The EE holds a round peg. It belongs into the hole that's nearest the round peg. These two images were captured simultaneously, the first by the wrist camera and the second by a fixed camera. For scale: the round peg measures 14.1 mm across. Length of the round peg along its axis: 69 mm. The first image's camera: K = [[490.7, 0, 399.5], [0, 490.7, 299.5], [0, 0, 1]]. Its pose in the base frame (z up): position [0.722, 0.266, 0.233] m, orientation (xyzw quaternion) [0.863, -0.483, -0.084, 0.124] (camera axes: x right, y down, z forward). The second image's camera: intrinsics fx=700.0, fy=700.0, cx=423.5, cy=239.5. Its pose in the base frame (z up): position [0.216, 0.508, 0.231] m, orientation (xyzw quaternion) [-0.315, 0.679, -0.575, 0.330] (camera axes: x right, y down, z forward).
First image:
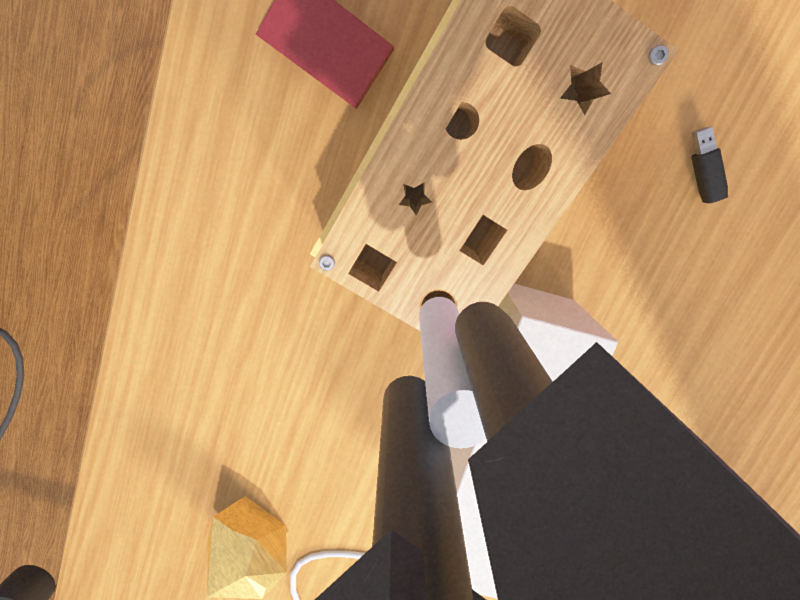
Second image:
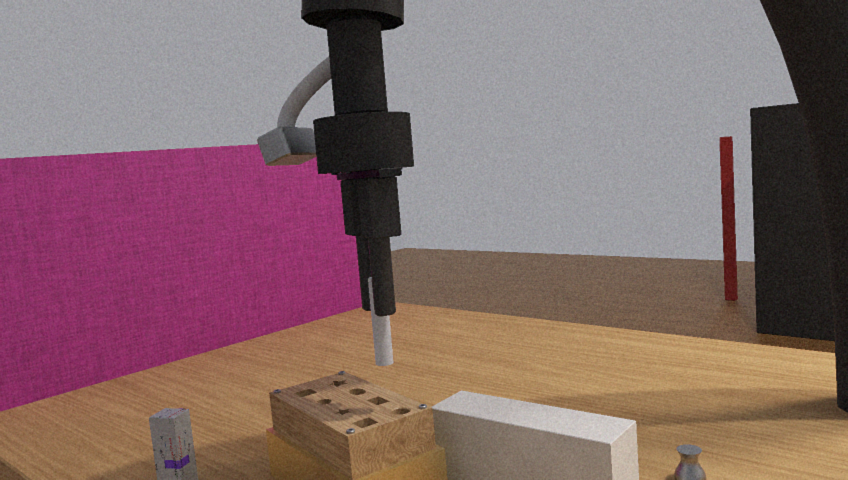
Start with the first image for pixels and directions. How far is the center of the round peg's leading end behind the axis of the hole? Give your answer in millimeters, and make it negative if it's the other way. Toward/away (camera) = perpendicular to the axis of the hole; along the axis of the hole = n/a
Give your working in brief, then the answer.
The first image: tip at (439, 316), hole at (438, 307)
The second image: tip at (384, 363), hole at (400, 410)
Let g be the gap along the axis, d the offset away from the first image's camera, and s the offset to the right in the first image
s ≈ -0.4 mm
In the first image it looks 3.2 mm out along the axis: 0.31 g + 0.95 d = 3.2
In the second image it looks 37.6 mm out along the axis: 0.94 g - 0.1 d + 0.33 s = 37.6
Solving: g = 39.1 mm, d = -9.4 mm
=> -9.4

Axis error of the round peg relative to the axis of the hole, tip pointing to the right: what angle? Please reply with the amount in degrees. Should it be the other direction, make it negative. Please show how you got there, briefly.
Tip at (439, 316)
50 mm back along its center line: (453, 380)
If it were straight, that would be at (448, 381)
The difference has a component of 4.5 px to the right
At about 3.98 px/mm, that's 4.5 / 3.98 = 1.1 mm
Its back end leans asin(1.1 / 50) = 1° that way, so its tip points to the left
=> -1

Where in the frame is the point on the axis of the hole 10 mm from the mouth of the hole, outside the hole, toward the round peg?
(439, 314)

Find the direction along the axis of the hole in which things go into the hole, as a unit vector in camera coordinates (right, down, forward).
[0.03, -0.29, 0.96]

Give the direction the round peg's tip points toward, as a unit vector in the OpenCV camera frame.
[0.00, -0.29, 0.96]

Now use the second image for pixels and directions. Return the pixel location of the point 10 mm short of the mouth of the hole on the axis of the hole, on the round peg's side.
(399, 398)

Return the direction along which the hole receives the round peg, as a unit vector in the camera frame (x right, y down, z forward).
[0.09, 0.99, 0.12]

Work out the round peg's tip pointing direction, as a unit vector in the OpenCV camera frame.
[0.08, 0.99, 0.10]

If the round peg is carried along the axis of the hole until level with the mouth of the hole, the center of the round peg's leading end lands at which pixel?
(389, 410)

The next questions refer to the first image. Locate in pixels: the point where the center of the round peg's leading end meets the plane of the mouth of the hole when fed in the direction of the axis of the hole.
(434, 286)

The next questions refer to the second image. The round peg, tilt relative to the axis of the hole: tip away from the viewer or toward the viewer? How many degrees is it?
Toward, 1 degree

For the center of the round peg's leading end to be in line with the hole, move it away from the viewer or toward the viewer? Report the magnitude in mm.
Toward, 2.5 mm
